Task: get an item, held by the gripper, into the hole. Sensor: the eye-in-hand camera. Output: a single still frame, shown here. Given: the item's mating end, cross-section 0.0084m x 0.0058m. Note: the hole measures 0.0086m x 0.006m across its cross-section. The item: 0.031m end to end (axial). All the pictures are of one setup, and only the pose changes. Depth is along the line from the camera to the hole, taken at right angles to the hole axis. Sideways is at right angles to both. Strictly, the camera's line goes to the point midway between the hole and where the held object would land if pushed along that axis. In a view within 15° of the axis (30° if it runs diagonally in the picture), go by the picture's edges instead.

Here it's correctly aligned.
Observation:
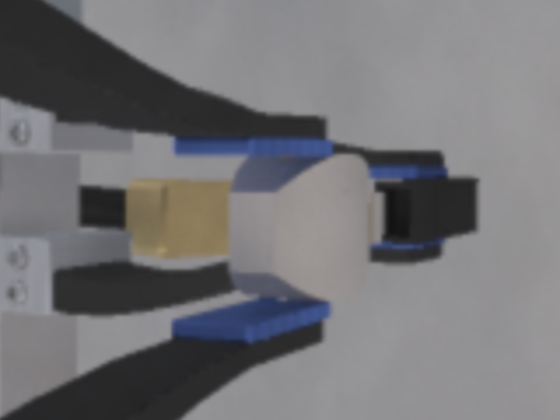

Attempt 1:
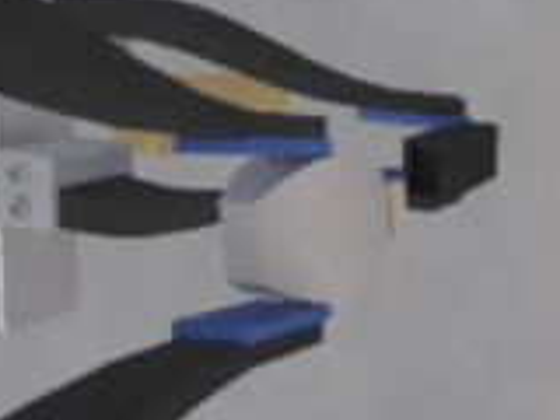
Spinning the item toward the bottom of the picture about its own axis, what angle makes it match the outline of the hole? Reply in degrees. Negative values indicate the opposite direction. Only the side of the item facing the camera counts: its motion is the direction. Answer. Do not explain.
7
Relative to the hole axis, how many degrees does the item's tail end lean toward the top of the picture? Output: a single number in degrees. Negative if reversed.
8
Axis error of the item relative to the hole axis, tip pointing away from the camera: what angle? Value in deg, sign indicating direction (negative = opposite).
-14
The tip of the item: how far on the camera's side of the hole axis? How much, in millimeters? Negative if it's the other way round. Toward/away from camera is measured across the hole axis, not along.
-2
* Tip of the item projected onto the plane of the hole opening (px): [421, 190]

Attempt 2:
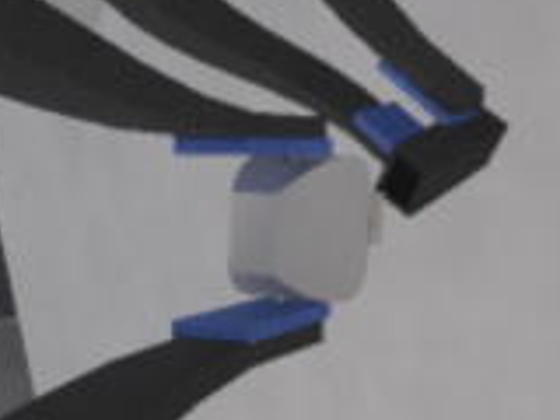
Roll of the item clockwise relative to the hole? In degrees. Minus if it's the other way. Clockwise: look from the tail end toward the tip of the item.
-35
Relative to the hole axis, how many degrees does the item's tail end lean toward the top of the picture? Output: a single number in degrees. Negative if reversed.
12
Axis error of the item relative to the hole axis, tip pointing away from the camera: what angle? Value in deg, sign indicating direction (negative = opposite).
17
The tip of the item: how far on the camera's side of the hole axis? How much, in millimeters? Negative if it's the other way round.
-2
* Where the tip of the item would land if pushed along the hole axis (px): [402, 195]

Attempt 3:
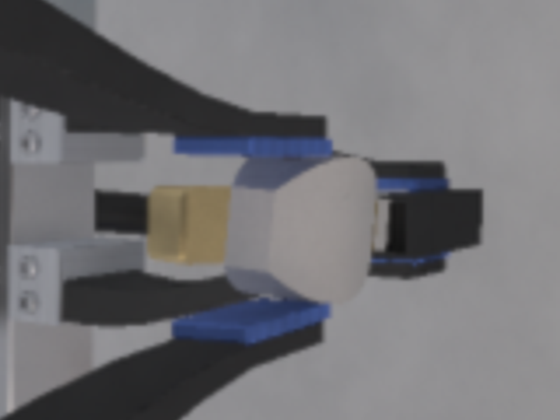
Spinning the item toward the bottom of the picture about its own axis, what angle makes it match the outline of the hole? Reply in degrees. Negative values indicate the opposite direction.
-3
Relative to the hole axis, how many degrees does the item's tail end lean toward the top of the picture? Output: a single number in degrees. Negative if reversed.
3
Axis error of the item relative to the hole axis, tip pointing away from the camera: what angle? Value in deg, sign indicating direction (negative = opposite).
1
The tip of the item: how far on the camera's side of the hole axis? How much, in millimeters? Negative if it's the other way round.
0
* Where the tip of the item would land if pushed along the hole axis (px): [390, 220]

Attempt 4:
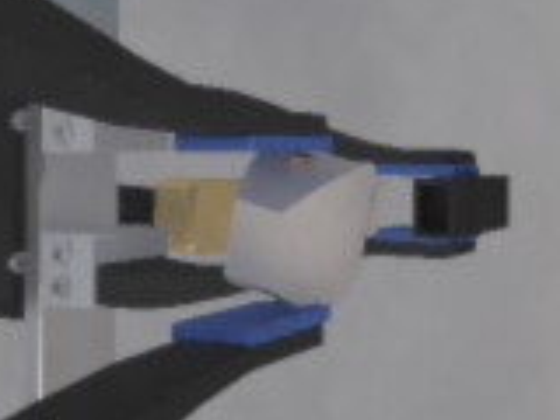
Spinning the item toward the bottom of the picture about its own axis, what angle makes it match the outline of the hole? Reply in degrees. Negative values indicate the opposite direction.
-15
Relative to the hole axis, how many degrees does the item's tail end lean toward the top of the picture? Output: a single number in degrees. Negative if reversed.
-7
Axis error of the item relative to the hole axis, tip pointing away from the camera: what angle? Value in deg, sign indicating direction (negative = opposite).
-1
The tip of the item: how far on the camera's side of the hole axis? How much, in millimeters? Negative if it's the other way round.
-3
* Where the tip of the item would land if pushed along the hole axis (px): [417, 197]

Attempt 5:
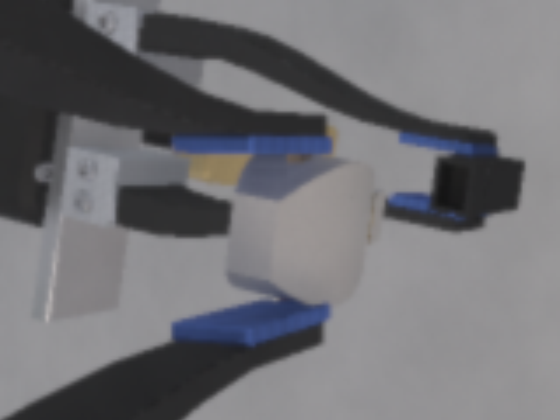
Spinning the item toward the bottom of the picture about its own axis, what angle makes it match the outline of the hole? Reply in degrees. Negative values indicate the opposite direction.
0
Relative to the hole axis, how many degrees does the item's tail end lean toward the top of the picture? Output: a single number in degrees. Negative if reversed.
-2
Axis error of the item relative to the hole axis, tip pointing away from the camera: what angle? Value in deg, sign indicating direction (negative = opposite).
-1
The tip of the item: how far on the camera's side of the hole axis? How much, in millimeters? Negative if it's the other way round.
-4
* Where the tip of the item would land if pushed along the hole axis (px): [436, 204]

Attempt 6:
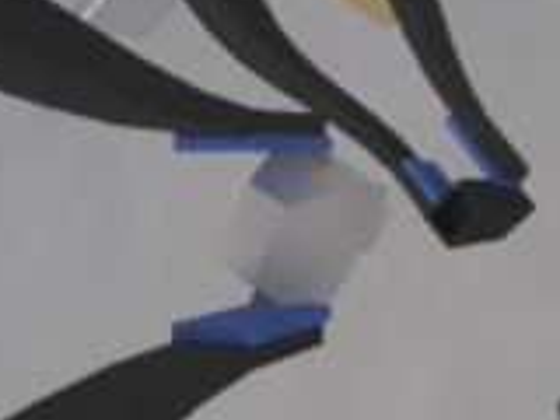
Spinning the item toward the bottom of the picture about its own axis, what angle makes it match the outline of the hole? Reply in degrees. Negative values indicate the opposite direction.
19
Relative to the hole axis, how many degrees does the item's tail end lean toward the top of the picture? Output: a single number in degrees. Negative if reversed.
0
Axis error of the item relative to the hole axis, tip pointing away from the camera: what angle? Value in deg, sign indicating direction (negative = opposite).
0
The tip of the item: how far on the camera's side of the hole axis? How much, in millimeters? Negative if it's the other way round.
-2
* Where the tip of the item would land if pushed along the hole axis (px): [444, 214]

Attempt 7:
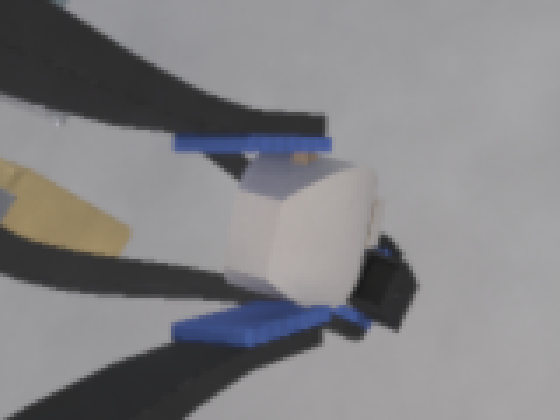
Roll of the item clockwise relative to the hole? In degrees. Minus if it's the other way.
-7
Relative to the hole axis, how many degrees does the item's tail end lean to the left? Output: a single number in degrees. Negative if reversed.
21
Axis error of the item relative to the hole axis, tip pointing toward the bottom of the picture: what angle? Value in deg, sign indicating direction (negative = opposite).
-17
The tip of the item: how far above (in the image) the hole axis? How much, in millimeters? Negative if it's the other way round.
6
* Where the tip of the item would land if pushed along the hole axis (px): [386, 250]
